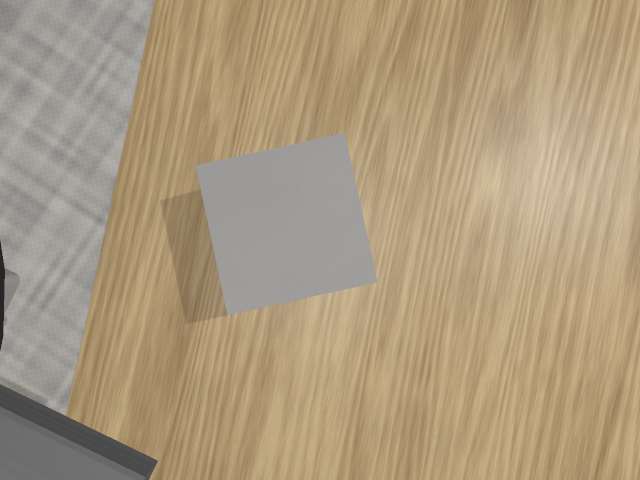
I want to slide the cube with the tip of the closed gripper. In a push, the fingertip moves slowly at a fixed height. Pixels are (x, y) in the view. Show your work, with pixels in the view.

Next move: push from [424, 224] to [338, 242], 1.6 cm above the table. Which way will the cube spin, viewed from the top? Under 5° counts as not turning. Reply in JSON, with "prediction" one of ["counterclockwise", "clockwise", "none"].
Center of mass: [290, 227]
Looking along the push, its line passes 0.9 cm left of the center of mass.
Pushing on the left turns it clockwise.
Answer: {"prediction": "clockwise"}
